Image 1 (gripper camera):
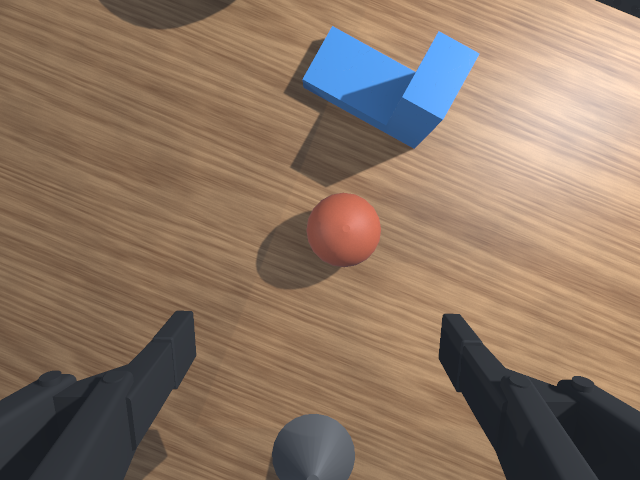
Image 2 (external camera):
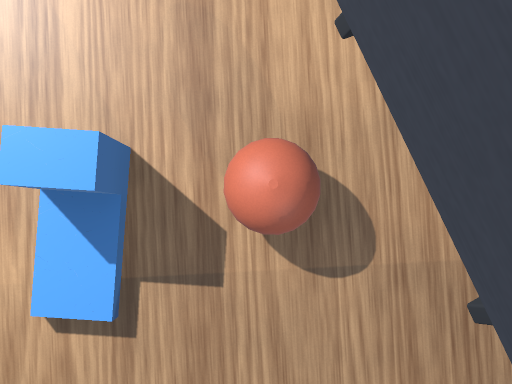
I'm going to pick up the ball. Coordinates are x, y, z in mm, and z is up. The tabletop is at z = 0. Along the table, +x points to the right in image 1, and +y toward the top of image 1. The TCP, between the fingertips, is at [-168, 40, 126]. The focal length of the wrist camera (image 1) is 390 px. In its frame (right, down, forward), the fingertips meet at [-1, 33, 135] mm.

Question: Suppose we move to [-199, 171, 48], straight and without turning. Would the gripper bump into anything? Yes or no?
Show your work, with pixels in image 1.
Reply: Path of the gripper's tip: [317, 335] to [261, 63]
Height above the table: 126 mm to 48 mm
Nothing is in the way.
Answer: No

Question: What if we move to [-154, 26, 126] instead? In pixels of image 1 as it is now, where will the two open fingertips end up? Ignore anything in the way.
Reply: [233, 373] and [478, 376]

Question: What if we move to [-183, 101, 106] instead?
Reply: [173, 169] and [385, 171]
